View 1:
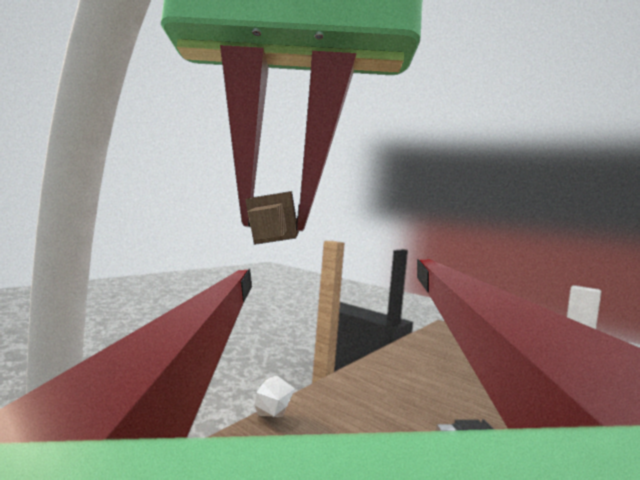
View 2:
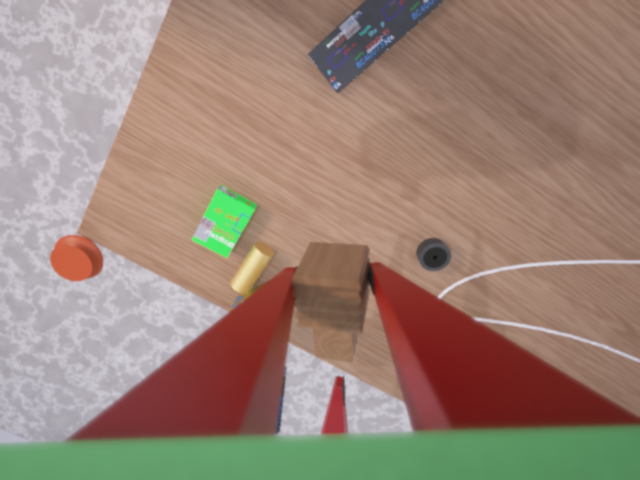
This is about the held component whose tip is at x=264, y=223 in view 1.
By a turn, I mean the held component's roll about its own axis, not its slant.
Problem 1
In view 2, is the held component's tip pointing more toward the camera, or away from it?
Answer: away
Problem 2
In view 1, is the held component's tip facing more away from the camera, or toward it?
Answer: toward
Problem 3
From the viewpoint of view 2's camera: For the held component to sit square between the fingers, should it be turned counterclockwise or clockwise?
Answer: counterclockwise
